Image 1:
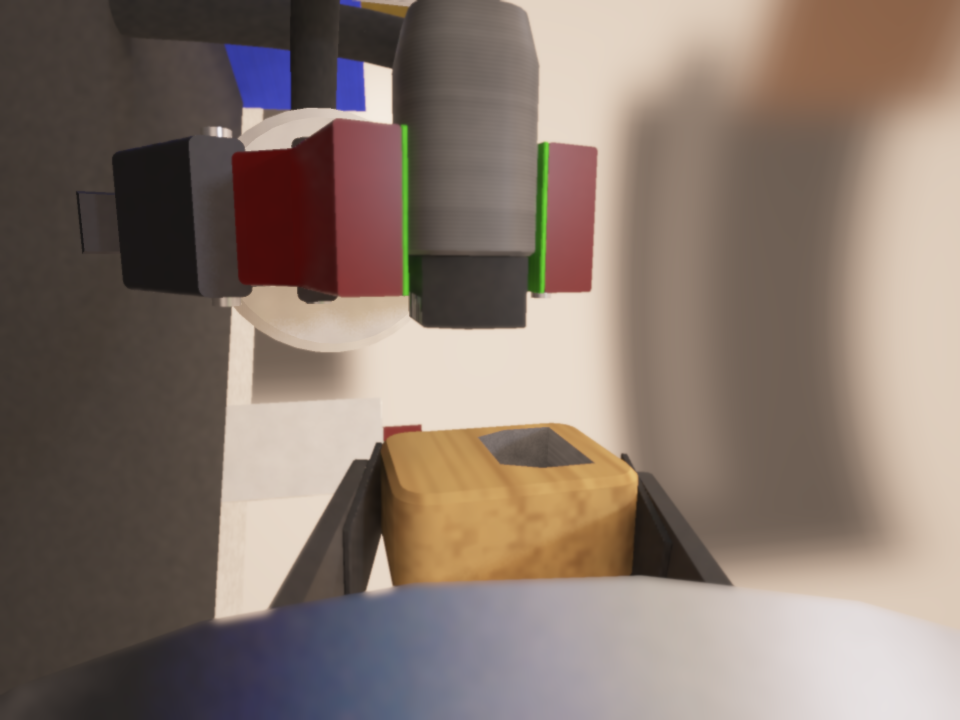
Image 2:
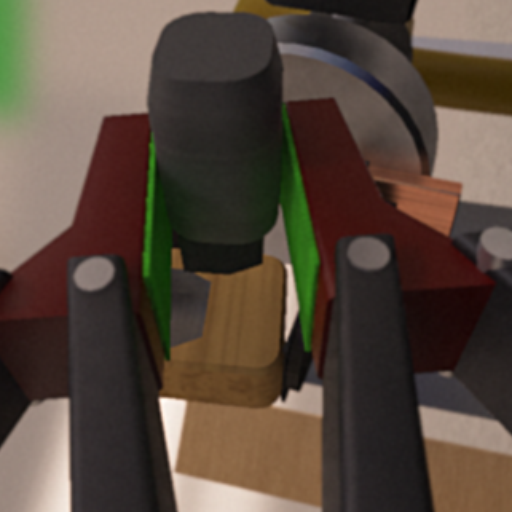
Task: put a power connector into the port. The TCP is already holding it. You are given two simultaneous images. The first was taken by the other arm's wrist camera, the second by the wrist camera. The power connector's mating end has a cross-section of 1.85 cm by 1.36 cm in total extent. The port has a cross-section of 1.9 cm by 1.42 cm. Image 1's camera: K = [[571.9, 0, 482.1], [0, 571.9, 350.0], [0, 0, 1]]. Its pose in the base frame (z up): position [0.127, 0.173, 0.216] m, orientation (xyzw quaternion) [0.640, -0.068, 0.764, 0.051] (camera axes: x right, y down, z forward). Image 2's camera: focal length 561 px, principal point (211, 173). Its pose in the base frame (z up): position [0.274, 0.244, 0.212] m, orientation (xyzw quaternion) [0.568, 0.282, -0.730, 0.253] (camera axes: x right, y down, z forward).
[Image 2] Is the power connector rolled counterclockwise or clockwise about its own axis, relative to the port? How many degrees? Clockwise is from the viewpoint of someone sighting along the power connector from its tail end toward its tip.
0°
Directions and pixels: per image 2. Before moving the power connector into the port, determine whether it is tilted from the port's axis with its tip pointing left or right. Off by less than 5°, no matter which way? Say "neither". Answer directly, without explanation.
neither
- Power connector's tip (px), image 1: (461, 321)
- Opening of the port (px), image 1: (529, 446)
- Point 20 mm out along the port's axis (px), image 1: (533, 324)
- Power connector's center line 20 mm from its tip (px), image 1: (462, 180)
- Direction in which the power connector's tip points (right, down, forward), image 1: [-0.01, 0.99, 0.17]
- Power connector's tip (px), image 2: (228, 234)
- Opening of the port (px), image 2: (173, 305)
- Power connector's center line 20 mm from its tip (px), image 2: (222, 154)
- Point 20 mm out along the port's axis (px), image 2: (161, 246)
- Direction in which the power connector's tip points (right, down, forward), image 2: [0.07, 0.72, 0.70]
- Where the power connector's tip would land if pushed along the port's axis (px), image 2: (233, 298)
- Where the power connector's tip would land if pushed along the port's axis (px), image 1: (460, 458)
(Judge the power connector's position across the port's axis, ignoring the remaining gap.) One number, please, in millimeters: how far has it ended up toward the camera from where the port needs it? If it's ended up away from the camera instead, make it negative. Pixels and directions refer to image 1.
+6 mm
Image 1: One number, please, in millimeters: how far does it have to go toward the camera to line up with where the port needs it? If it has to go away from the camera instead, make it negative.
-6 mm
